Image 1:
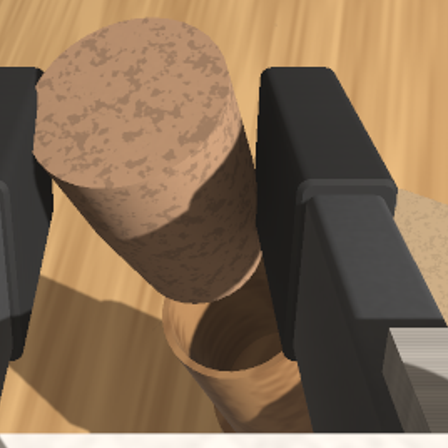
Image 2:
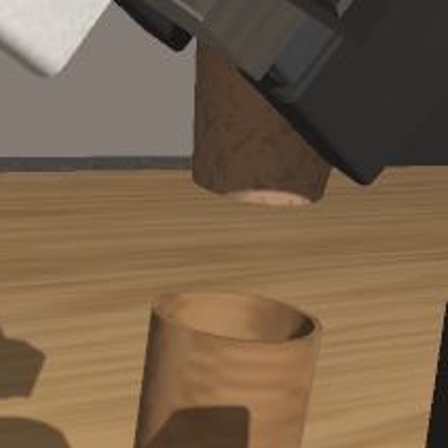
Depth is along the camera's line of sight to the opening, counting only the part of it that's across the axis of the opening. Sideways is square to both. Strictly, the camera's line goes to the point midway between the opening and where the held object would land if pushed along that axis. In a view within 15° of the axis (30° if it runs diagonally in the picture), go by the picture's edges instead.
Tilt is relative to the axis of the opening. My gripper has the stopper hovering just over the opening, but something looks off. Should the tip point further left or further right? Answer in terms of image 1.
Further right.

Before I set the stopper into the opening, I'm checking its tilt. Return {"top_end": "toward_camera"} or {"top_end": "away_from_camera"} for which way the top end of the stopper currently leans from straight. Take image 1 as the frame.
{"top_end": "toward_camera"}

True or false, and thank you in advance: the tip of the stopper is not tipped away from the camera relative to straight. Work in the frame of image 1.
False
